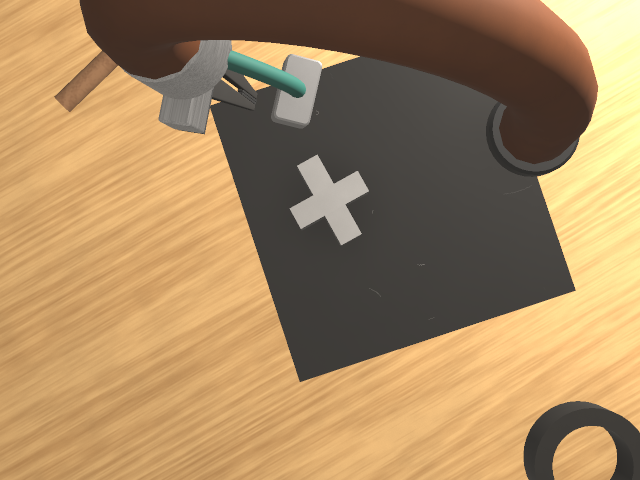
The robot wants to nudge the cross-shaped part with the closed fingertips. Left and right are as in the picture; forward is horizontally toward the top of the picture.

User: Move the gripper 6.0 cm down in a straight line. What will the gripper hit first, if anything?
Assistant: Nothing
